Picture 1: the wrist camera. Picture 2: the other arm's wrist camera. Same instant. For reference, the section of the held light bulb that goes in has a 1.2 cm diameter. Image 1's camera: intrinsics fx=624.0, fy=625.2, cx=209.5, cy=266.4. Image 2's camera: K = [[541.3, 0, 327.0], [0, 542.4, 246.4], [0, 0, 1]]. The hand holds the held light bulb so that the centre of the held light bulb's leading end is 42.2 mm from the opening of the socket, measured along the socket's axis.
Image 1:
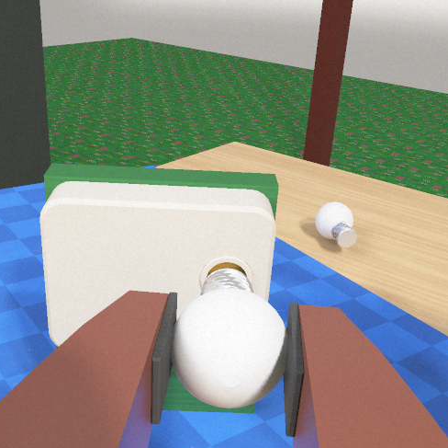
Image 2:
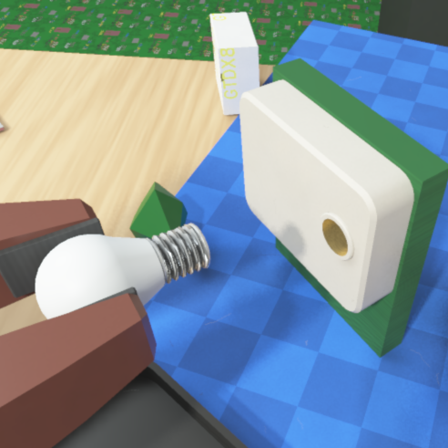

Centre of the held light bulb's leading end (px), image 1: (226, 291)
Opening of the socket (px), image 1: (226, 280)
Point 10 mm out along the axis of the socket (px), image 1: (227, 297)
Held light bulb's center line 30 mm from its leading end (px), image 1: (229, 358)
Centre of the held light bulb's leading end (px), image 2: (199, 245)
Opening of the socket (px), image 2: (334, 237)
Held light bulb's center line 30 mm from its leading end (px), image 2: (74, 292)
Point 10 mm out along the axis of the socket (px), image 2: (308, 251)
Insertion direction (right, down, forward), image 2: [0.78, -0.42, 0.46]
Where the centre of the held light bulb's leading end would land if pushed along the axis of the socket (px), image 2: (333, 181)
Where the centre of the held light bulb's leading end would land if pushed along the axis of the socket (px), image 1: (222, 218)
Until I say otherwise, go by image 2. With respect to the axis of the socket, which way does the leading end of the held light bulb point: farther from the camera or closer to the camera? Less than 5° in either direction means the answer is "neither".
neither
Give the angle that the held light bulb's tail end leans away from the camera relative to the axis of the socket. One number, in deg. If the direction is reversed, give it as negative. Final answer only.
-3
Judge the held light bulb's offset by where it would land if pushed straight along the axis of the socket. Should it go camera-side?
No.
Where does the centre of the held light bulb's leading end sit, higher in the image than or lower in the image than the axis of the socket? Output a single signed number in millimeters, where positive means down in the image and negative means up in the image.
-14.6
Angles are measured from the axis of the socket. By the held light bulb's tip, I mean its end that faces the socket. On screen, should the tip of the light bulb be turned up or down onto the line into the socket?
up
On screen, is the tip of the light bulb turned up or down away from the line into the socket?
down
